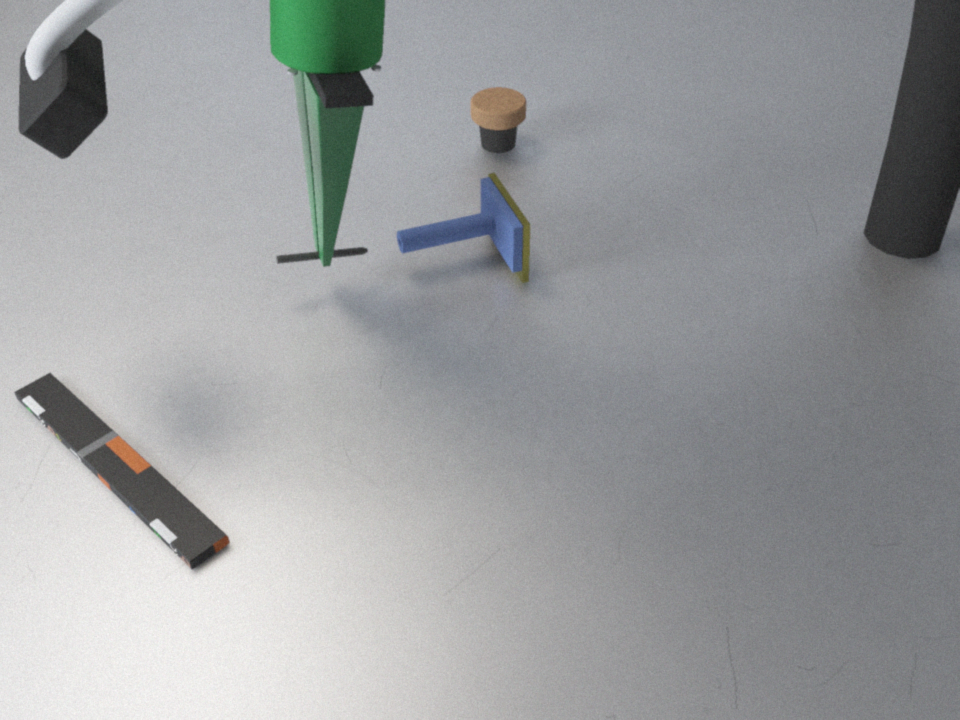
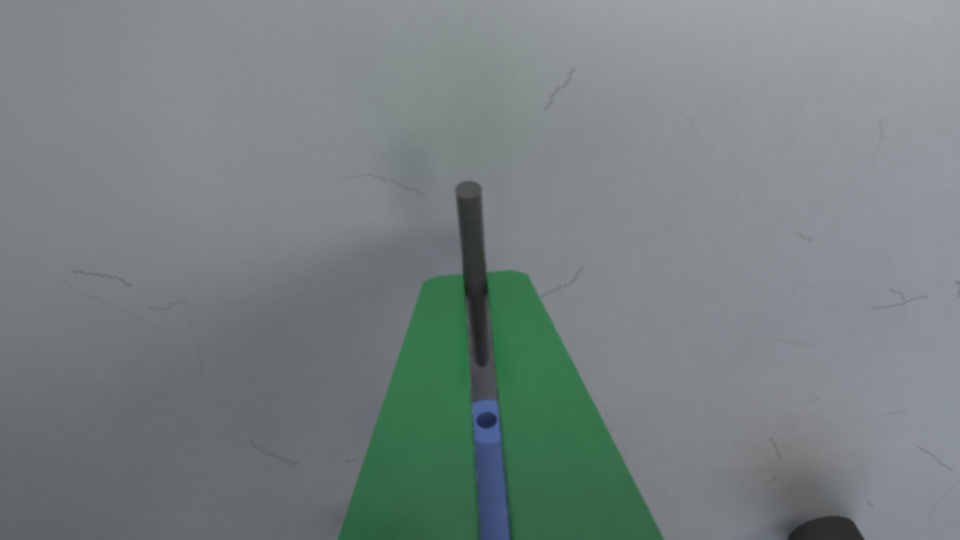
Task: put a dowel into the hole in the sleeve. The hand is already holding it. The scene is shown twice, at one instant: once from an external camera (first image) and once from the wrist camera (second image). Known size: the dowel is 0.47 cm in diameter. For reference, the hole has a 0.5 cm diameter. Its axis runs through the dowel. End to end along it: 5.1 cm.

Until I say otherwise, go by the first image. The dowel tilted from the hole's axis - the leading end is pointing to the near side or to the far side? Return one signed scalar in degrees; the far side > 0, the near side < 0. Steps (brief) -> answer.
If it were straight, the dowel would be seen about 80° from end-on
It's seen about 76° from end-on
Its rear end leans 80 - 76 = 4° to the near side, so its leading end points to the far side
So: +4

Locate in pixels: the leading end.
(367, 250)

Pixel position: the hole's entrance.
(399, 242)

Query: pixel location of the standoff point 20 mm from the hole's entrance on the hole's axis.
(365, 249)

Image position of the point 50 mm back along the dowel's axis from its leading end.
(279, 259)

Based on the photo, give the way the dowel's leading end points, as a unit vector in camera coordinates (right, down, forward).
[0.93, -0.14, 0.33]

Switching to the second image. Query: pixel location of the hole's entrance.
(486, 420)

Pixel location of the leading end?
(481, 363)

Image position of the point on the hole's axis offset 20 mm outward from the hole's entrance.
(481, 362)

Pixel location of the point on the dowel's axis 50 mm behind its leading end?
(468, 195)

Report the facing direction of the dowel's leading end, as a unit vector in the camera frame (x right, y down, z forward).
[0.05, 0.68, 0.73]

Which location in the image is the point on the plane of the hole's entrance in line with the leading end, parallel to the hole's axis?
(486, 417)

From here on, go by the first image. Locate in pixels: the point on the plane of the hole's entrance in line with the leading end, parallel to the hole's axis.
(399, 243)
